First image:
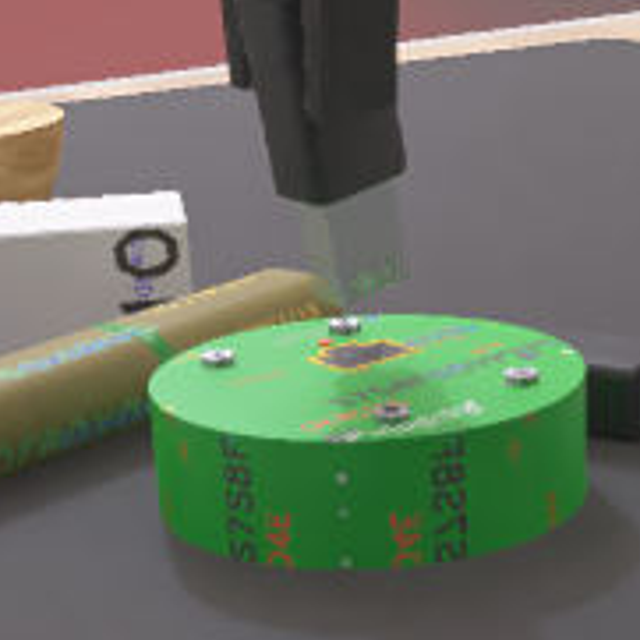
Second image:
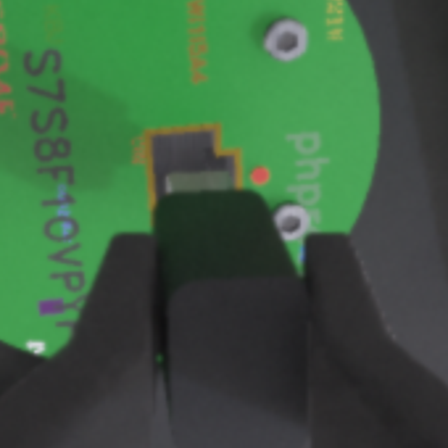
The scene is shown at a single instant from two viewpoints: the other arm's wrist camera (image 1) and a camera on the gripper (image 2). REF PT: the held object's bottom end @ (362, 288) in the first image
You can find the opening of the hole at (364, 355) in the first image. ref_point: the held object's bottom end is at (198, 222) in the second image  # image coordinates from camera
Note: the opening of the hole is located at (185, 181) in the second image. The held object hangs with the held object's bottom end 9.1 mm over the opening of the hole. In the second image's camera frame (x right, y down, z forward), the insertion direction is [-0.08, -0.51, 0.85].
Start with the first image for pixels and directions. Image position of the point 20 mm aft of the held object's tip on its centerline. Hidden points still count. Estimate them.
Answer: (335, 146)

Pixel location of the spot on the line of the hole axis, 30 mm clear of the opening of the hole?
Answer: (353, 134)

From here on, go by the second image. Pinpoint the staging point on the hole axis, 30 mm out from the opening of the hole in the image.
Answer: (215, 314)

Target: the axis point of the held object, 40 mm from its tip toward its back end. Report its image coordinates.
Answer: (237, 361)

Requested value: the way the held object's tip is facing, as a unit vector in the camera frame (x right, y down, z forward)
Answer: [-0.06, -0.35, 0.93]

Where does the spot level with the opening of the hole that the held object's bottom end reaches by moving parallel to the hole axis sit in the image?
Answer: (190, 186)

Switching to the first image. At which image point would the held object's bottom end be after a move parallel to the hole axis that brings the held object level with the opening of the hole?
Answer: (366, 353)

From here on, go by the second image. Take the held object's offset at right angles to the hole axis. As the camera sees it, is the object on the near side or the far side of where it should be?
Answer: the far side

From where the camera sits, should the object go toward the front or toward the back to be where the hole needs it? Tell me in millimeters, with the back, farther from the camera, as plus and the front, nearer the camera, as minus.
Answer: -0.8 mm

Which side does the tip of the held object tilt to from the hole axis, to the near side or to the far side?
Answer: far side

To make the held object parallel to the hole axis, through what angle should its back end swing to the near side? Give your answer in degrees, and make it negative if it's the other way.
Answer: -10

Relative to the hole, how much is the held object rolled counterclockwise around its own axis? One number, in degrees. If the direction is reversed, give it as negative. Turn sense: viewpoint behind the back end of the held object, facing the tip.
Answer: -2

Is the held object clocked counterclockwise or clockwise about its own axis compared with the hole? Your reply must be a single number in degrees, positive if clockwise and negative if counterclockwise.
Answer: 2
